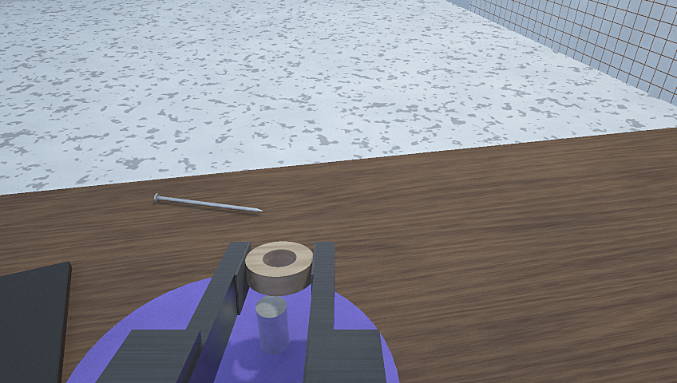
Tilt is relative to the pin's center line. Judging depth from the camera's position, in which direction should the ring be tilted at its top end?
Toward the camera's position
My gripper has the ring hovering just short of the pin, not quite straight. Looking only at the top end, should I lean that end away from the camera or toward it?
Toward the camera.
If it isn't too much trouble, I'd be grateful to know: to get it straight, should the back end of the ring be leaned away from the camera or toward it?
Toward
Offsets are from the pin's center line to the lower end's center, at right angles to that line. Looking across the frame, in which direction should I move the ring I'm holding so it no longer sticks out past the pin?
To the left.
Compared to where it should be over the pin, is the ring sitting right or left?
right
